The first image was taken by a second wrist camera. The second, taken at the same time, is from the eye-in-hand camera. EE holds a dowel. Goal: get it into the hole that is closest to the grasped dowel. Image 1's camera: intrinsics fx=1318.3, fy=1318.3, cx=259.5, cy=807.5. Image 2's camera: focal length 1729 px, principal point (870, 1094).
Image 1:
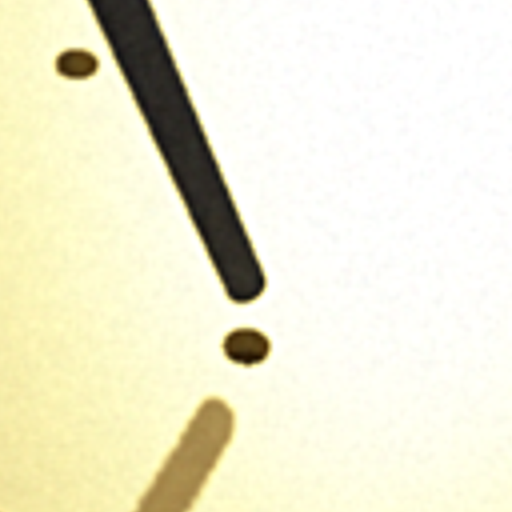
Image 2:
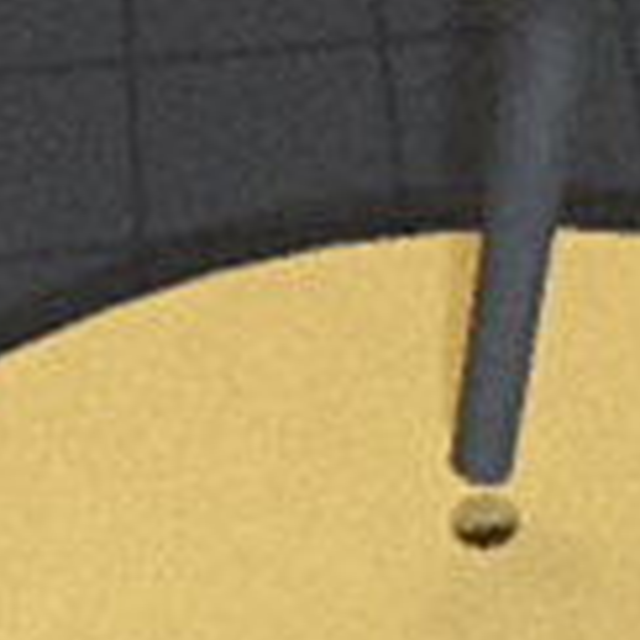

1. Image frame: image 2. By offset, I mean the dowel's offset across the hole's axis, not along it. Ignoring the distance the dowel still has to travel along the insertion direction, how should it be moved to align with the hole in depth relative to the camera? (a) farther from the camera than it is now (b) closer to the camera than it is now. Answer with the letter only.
a

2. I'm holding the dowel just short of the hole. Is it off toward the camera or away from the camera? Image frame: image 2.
It's off toward the camera.

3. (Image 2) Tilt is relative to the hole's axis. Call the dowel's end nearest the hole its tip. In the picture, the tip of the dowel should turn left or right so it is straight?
right

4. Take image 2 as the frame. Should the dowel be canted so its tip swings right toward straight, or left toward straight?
Right

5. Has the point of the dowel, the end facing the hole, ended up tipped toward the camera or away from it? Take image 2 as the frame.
Toward the camera

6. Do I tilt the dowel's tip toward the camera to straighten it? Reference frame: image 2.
No.

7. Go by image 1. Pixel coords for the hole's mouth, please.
(246, 346)

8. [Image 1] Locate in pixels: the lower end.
(247, 288)

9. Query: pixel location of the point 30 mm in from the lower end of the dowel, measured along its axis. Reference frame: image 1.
(148, 67)

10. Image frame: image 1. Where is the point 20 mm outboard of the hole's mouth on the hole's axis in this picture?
(254, 207)

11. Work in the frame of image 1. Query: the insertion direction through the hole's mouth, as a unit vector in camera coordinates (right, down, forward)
[-0.05, 0.38, 0.92]

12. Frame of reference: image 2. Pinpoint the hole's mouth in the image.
(485, 520)

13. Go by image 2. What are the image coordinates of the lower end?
(480, 470)

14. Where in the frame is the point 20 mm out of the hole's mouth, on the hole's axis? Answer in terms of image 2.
(443, 337)

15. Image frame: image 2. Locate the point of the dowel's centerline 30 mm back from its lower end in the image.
(539, 101)

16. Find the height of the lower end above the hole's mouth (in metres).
0.007 m

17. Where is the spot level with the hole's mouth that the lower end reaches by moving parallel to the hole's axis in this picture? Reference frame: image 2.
(494, 532)

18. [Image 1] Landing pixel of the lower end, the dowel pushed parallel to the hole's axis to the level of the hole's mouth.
(245, 336)
